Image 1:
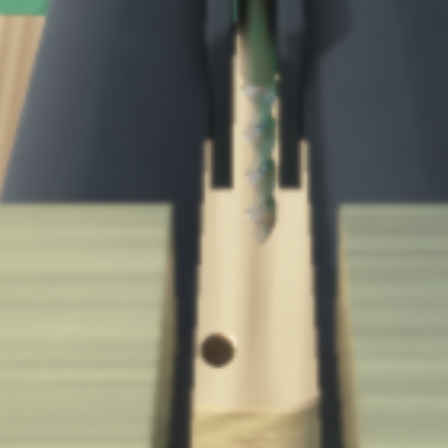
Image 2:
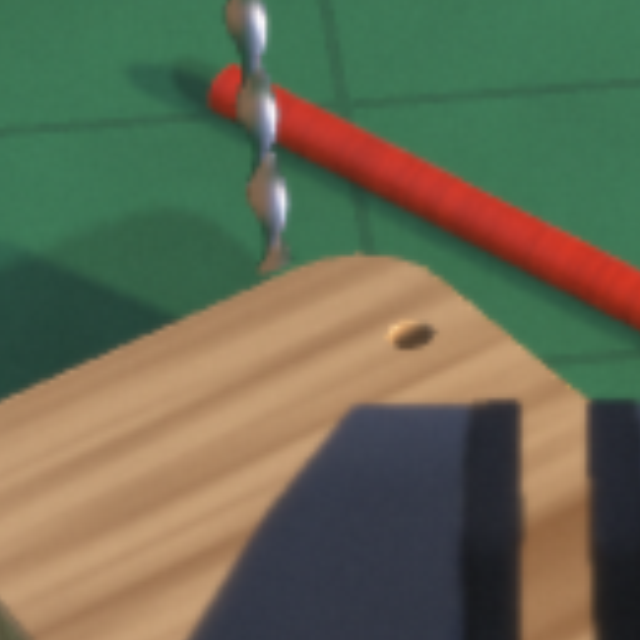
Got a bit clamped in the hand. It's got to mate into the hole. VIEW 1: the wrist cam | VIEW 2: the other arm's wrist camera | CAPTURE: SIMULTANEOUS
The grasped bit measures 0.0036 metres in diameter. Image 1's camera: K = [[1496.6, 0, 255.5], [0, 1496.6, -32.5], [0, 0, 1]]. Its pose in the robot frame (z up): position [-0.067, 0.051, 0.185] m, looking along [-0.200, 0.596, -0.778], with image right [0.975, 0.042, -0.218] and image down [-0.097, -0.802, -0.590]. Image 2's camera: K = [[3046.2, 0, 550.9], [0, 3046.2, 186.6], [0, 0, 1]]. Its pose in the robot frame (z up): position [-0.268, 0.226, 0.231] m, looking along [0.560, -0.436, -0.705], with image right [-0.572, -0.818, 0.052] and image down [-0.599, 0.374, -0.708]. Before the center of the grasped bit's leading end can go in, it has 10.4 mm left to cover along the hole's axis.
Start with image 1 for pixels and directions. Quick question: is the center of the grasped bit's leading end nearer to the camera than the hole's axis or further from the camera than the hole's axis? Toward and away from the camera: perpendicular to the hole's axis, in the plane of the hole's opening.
further
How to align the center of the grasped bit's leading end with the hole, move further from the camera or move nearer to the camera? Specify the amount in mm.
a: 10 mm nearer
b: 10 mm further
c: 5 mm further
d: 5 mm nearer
a
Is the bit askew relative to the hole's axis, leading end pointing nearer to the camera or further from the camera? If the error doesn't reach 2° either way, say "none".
none
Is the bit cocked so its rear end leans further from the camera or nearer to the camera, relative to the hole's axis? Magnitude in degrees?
nearer, 1°
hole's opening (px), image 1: (218, 349)
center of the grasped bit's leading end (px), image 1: (261, 230)
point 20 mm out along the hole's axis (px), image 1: (214, 275)
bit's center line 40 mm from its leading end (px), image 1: (257, 43)
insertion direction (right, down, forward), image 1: [0.00, 0.60, 0.80]
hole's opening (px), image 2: (411, 334)
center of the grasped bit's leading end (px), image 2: (275, 264)
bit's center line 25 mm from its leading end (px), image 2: (246, 27)
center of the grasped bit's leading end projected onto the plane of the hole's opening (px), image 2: (289, 356)
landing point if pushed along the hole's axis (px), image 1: (261, 269)
